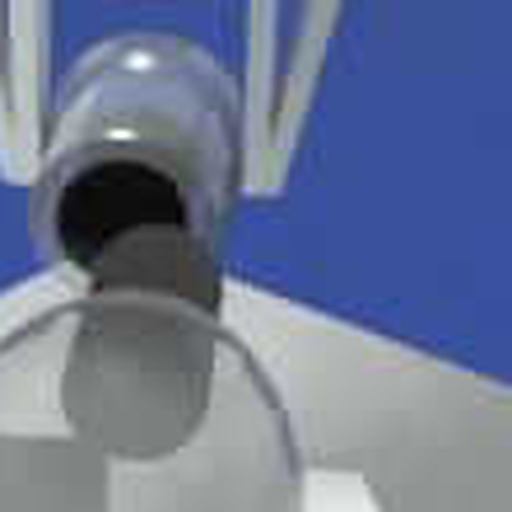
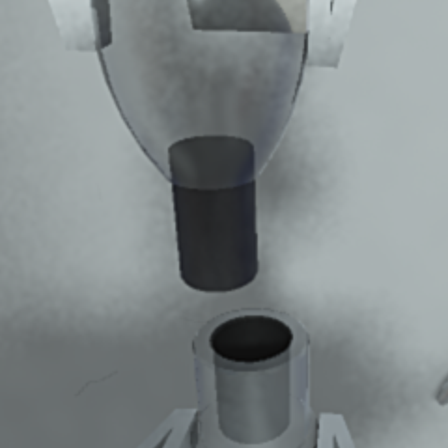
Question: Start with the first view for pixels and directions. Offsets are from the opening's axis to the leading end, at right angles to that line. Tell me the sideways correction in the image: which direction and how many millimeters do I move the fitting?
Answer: Left, 4 mm
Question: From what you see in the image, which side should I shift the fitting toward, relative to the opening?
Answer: The left
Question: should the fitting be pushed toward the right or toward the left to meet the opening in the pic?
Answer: toward the left
